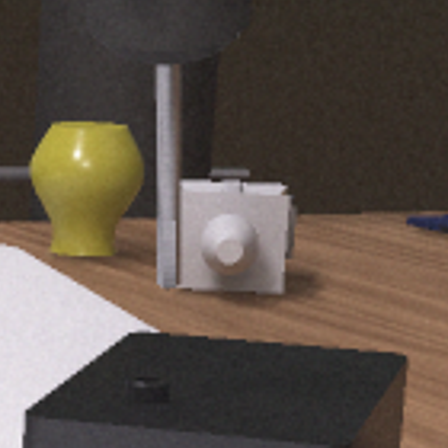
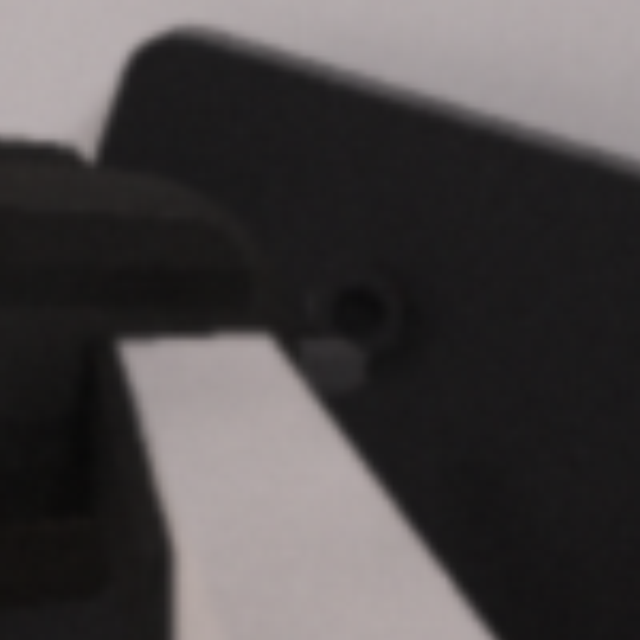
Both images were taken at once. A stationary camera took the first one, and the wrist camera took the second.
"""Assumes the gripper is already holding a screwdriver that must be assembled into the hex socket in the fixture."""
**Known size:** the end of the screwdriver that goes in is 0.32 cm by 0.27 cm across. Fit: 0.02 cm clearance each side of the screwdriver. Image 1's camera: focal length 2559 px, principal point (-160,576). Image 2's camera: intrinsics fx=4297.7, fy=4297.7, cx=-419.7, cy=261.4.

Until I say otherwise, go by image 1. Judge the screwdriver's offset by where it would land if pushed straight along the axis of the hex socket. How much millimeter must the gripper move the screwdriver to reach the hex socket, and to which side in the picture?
2 mm to the left
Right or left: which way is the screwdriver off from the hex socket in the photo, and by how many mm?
Right, 2 mm
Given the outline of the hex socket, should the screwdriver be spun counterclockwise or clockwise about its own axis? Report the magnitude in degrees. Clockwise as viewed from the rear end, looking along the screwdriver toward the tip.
Unclear from this view: somewhere between 38.0° clockwise and 9.0° clockwise. I'd look again from closer, or from another side.
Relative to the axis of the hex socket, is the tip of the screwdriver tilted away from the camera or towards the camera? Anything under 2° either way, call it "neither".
Away
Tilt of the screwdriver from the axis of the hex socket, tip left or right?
Right
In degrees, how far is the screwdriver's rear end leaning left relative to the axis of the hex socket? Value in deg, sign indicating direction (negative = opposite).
3.5
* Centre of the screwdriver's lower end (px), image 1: (169,284)
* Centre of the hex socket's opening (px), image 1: (148,379)
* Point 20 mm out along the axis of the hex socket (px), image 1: (157,231)
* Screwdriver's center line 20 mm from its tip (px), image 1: (168,145)
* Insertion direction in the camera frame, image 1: [-0.03, 0.96, 0.27]
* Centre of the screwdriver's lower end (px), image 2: (344,367)
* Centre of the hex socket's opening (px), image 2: (358,313)
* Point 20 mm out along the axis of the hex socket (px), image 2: (349,347)
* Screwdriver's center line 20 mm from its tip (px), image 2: (225,369)
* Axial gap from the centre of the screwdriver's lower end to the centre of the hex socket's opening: 13 mm
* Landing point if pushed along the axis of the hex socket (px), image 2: (350,344)
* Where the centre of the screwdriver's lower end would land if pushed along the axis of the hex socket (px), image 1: (163,380)
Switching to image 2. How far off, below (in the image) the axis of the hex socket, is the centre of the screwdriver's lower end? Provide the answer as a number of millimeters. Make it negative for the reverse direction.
2
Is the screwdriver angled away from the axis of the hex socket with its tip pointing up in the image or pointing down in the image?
Down
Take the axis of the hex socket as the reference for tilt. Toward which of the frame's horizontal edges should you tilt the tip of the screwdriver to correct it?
Toward the top edge
